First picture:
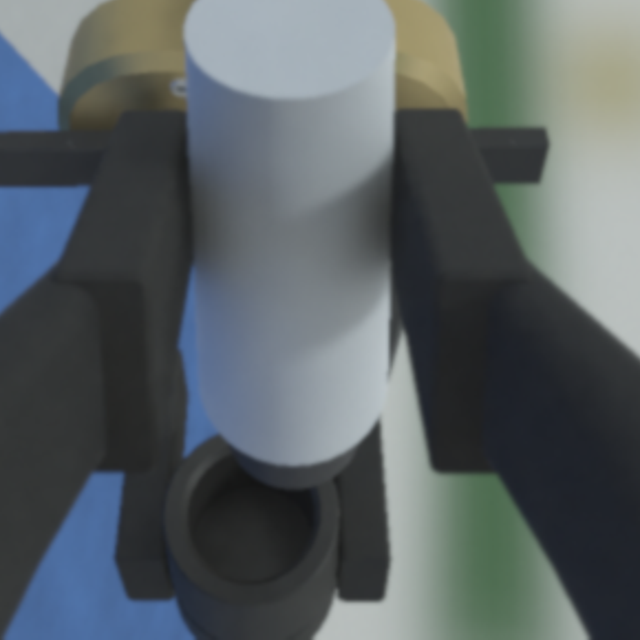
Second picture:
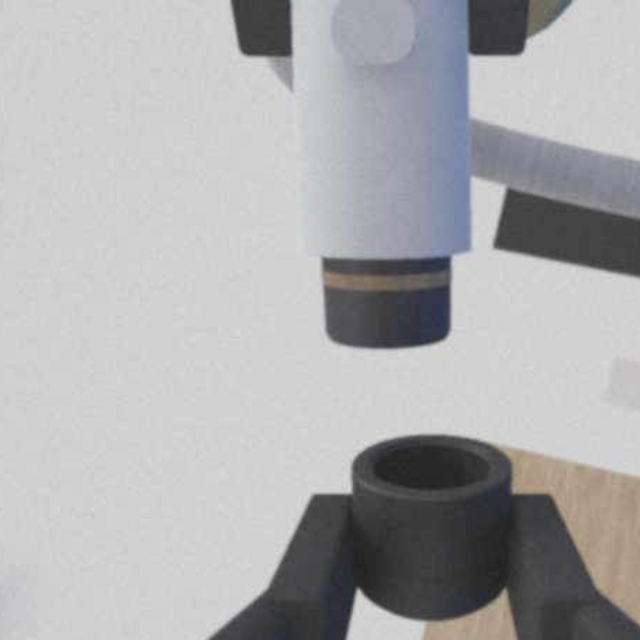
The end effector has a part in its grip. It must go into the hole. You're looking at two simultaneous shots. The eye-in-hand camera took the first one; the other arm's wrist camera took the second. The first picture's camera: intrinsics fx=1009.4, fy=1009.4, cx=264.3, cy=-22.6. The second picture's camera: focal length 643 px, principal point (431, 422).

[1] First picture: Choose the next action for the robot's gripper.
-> Shift the part 6.9 mm left and 1.1 mm towards the camera. Then guide it straight in.

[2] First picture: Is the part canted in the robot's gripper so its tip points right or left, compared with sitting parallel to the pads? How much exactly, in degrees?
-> 0.0°

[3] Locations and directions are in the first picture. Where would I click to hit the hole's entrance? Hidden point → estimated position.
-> (250, 509)

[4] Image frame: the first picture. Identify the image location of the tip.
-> (293, 423)

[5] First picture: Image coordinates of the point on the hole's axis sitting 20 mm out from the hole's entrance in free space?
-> (246, 442)

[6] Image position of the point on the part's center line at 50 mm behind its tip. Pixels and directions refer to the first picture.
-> (290, 191)

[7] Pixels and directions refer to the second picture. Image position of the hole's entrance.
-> (431, 461)

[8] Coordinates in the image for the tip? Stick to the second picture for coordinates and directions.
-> (388, 335)

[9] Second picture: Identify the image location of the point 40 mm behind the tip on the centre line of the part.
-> (381, 49)

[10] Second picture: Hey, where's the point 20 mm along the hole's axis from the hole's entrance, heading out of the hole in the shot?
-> (431, 348)

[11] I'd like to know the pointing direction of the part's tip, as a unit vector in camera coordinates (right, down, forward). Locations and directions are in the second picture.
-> [0.00, 0.94, 0.34]

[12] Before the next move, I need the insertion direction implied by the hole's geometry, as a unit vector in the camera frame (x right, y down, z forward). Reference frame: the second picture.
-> [0.00, 0.94, 0.34]

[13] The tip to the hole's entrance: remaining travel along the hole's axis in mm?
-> 22.4 mm

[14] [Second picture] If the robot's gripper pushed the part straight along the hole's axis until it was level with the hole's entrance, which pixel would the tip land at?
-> (391, 465)

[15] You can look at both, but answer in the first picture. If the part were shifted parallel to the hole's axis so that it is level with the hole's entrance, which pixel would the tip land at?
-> (294, 499)

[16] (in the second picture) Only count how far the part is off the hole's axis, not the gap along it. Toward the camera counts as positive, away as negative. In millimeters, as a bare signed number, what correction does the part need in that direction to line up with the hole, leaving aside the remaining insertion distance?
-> -1.2

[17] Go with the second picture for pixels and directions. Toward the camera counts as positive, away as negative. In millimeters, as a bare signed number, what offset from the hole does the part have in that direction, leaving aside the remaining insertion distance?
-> 1.2
